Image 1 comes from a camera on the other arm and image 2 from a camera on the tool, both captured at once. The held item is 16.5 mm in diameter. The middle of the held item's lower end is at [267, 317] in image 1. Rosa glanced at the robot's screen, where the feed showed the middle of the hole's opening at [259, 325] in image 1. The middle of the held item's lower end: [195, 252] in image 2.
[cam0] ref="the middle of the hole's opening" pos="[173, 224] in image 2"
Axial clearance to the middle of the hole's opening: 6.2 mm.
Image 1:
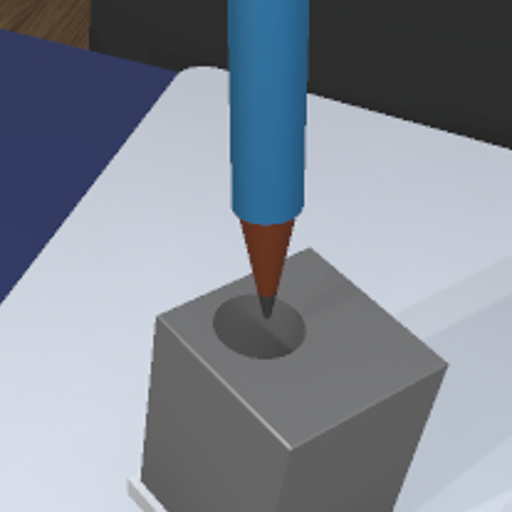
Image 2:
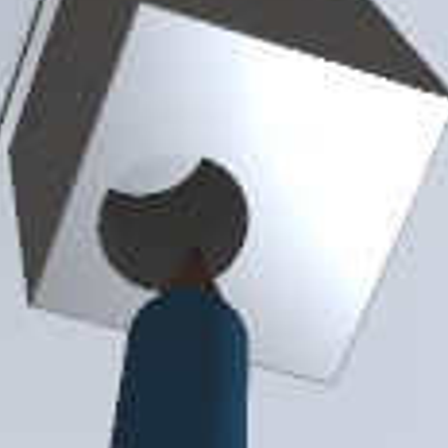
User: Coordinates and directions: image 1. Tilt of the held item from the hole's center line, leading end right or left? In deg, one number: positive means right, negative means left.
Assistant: +8.8
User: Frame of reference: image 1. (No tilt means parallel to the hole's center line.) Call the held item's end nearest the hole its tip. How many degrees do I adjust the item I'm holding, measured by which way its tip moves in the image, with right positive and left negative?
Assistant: -8.8°
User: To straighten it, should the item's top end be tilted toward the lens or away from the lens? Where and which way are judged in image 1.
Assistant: Toward the lens, 5.6 degrees.
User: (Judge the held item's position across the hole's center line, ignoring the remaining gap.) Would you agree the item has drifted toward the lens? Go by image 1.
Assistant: Yes
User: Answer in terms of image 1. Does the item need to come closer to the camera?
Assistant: No.
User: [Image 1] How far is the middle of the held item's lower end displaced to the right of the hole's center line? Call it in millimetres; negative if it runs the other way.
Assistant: +1.5
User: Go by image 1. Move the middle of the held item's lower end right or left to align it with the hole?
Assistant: Left
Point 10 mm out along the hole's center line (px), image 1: [265, 296]
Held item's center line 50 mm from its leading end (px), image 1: [267, 132]
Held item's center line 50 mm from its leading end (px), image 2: [182, 407]
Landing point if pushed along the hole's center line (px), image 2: [189, 236]
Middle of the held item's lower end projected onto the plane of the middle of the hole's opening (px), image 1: [263, 334]
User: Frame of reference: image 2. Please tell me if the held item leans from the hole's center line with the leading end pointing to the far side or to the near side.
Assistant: Far side
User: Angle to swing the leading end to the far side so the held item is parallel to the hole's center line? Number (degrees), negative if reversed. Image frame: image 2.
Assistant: -4.7
